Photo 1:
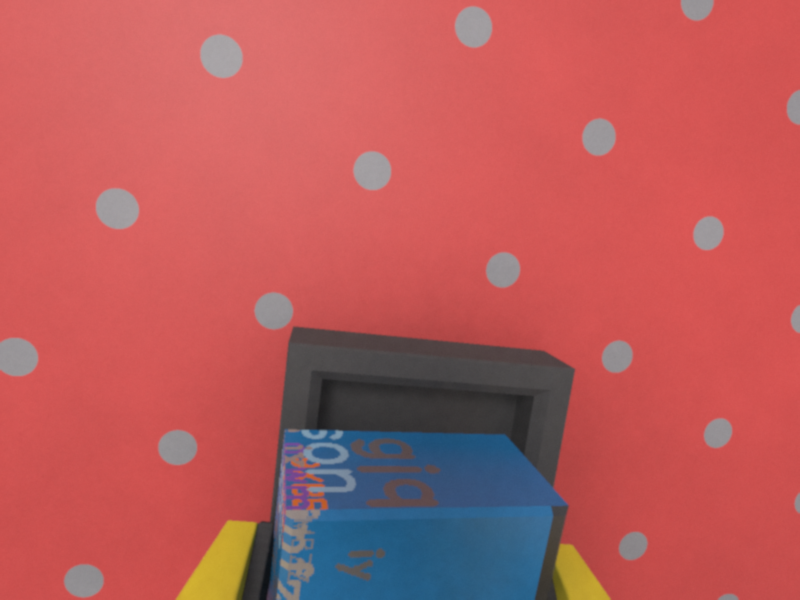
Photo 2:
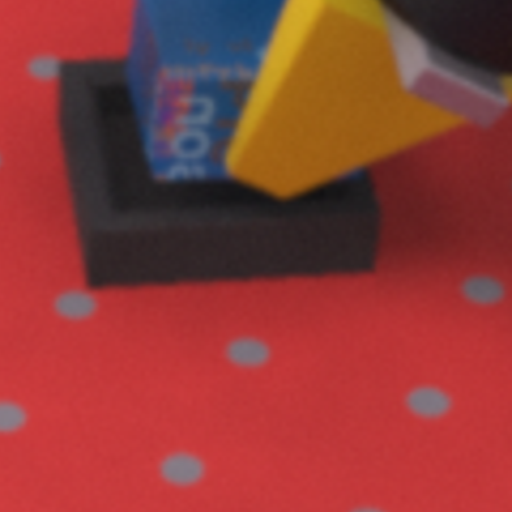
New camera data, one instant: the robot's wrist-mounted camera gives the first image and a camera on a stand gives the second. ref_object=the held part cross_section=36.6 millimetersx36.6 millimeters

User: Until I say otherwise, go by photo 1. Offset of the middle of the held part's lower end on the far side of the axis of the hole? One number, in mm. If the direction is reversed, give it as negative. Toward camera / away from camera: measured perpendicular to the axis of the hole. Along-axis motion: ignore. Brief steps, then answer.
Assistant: Photo 1: leading end at [384, 529], hole at [419, 495]
Photo 2: leading end at [239, 127], hole at [214, 133]
Let g be the gap along the axis, d the offset away from photo 1's camera, and s the offset to the right in photo 1
s ≈ -7.3 mm
In photo 1 it looks 3.1 mm out along the axis: 0.53 g + 0.85 d + 0.06 s = 3.1
In photo 2 it looks 1.3 mm out along the axis: 0.8 g + 0.32 d + 0.5 s = 1.3
Solving: g = 6.0 mm, d = 0.4 mm
Final answer: 0.4
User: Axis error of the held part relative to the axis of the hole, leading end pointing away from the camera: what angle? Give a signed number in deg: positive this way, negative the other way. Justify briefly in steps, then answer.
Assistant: If it were straight, the held part would be seen about 34° from end-on
It's seen about 39° from end-on
Its tail end leans 39 - 34 = 5° further from the camera, so its leading end points nearer to the camera
Final answer: -5
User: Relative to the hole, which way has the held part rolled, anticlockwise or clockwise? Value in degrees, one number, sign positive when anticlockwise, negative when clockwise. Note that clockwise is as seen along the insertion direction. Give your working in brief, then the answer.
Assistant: Across its leading end, its midline runs from [279, 532] to [480, 527]
Matched to the hole, that would run from [279, 532] to [480, 527]
So it's rolled about 0°
Final answer: 0
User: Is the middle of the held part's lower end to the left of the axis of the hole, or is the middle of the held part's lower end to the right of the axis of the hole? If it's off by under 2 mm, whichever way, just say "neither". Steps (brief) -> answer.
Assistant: Leading end at [384, 529], hole at [419, 495]
Gap along the axis ≈ 6.0 mm
Pushed straight in, it lands at [380, 509]
Its miss has a component of 40.7 px to the left
Scale that way ≈ 5.54 px/mm
Offset = 40.7 / 5.54 = 7.3 mm
Final answer: left
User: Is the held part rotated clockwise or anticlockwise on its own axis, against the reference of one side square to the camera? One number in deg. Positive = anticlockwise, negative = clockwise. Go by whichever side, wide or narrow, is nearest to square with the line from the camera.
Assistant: -22
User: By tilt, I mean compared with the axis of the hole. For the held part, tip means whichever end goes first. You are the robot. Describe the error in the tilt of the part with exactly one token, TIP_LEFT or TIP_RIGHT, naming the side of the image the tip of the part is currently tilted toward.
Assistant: TIP_LEFT
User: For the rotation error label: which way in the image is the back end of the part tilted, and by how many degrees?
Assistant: Right, 4°
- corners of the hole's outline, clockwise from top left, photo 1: [322, 382], [538, 399], [504, 594], [298, 592]
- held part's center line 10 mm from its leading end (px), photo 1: [398, 573]
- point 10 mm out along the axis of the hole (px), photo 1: [430, 528]
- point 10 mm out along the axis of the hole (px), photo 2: [218, 88]
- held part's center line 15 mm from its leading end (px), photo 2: [250, 54]
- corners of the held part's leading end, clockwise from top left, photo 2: [131, 78], [317, 77], [353, 178], [157, 179]
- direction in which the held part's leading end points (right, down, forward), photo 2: [-0.01, 0.76, 0.66]
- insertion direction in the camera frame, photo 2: [0.05, 0.69, 0.72]
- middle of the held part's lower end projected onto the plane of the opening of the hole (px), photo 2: [236, 154]
